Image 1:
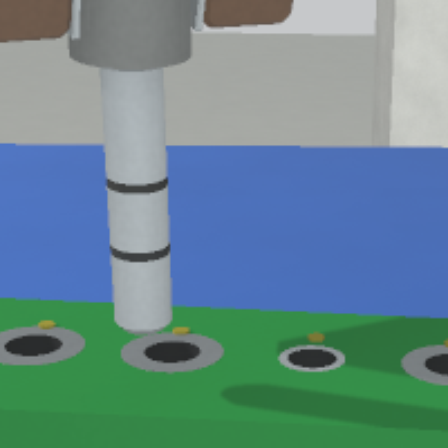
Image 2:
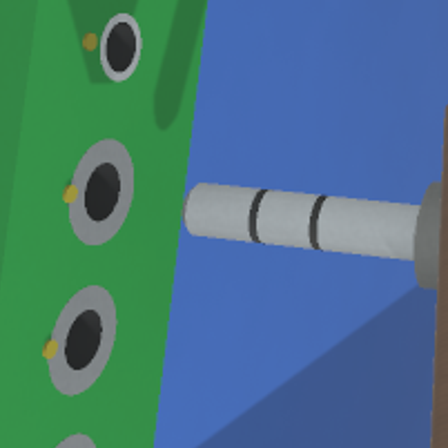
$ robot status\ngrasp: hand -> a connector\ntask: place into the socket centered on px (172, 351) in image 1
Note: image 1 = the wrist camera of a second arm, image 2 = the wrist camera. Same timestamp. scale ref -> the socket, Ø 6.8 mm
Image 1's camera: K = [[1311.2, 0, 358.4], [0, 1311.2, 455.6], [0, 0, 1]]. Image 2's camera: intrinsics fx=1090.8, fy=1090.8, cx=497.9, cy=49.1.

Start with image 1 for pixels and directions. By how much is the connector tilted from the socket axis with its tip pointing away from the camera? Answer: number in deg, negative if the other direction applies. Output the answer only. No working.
3
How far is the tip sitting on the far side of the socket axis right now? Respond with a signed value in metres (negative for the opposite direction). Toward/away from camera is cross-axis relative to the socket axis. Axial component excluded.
-0.0082
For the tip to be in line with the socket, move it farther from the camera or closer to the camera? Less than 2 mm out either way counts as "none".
Farther
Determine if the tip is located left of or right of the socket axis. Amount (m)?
0.0031 m left
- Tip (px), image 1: (143,326)
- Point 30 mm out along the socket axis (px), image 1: (162,98)
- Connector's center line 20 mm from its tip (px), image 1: (135,151)
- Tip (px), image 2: (191,208)
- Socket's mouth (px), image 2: (102,192)
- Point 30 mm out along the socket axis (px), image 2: (343,223)
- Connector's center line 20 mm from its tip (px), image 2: (347,225)
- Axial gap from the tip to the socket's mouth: 0.0066 m
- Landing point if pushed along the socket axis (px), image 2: (143,201)
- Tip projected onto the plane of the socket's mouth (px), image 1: (146,380)
